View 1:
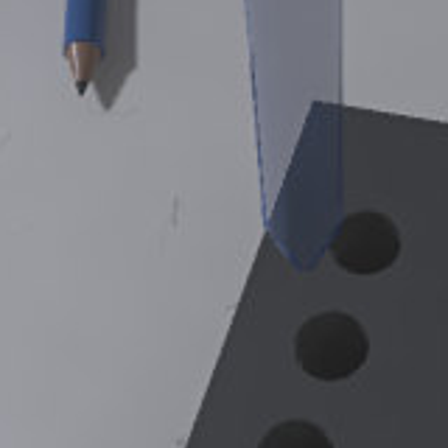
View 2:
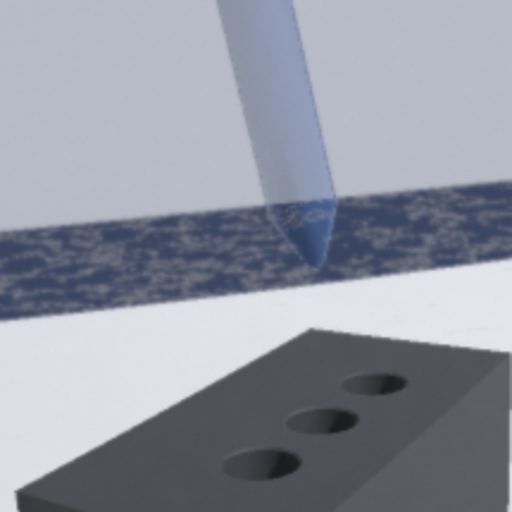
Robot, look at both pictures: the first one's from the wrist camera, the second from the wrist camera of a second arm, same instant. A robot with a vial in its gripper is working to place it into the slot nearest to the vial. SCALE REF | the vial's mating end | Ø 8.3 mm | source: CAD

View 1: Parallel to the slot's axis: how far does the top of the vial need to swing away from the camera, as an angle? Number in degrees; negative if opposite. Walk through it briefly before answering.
Tip at (305, 264)
30 mm back along its center line: (295, 43)
If it were straight, that would be at (248, 105)
The difference has a component of 49.8 px farther from the camera
At about 9.3 px/mm, that's 49.8 / 9.3 = 5.4 mm
Its top leans asin(5.4 / 30) = 10° that way, so its tip points closer to the camera
So: -10

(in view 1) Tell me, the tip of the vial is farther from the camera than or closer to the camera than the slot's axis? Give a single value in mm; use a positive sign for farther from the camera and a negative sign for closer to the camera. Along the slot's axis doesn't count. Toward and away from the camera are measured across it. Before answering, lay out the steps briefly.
View 1: tip at (305, 264), slot at (332, 345)
View 2: tip at (315, 264), slot at (321, 419)
Let g be the gap along the axis, d the offset away from view 1's camera, and s the offset to the right in view 1
s ≈ 0.1 mm
In view 1 it looks 9.1 mm out along the axis: 0.41 g + 0.91 d = 9.1
In view 2 it looks 18.8 mm out along the axis: 0.93 g - 0.37 d - 0.04 s = 18.8
Solving: g = 20.5 mm, d = 0.8 mm
So: +0.8

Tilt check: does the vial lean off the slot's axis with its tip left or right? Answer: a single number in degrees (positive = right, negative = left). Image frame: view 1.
-11

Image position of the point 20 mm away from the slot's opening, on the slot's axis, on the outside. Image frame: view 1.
(307, 273)

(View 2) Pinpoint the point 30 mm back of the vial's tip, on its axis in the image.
(260, 27)

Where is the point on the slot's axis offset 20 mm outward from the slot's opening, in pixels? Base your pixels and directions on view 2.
(316, 267)

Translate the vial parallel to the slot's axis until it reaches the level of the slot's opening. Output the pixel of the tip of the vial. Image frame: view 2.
(321, 422)

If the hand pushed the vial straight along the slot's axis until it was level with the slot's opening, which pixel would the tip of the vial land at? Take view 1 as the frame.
(331, 339)
